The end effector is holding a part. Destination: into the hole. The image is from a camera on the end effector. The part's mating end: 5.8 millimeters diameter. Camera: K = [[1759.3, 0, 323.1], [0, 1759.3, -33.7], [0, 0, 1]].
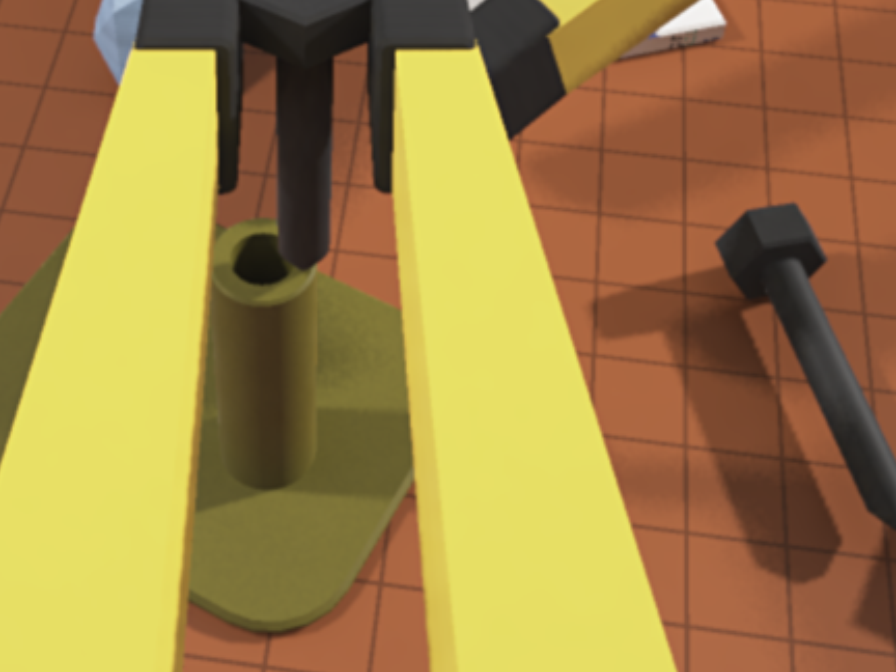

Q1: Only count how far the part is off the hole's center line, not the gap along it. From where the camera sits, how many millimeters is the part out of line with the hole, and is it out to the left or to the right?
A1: 4.6 mm, to the right
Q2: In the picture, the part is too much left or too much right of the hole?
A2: Too much right
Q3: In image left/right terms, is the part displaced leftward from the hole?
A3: No
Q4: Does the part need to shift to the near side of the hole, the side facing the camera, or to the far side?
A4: far
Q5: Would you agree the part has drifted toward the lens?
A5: Yes
